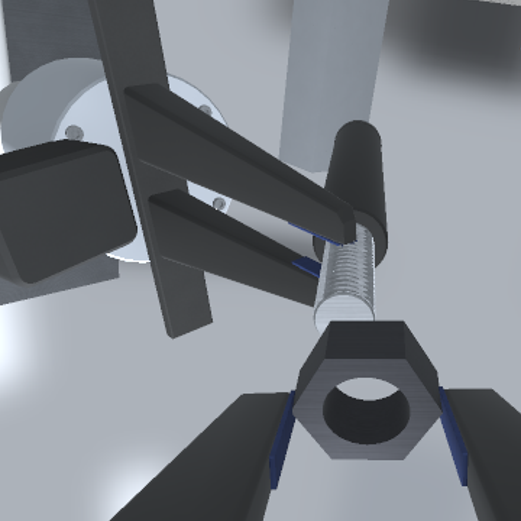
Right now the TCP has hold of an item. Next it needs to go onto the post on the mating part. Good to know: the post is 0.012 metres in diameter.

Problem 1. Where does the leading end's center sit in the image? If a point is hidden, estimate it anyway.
(368, 369)

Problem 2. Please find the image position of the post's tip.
(344, 320)

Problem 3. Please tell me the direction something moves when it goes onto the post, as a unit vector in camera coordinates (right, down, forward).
[0.02, -0.49, 0.87]

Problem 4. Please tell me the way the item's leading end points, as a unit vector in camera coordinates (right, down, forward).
[0.04, -0.50, 0.86]

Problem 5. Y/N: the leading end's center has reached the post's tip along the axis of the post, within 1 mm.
No

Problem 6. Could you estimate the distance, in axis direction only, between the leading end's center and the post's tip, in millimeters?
15.1

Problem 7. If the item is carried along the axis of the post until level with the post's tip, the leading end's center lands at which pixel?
(368, 320)

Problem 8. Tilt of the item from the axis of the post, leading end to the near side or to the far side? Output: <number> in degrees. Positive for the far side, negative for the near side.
-1

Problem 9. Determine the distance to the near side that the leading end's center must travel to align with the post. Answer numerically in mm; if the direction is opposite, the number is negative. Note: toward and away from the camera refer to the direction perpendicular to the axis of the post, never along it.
-0.3
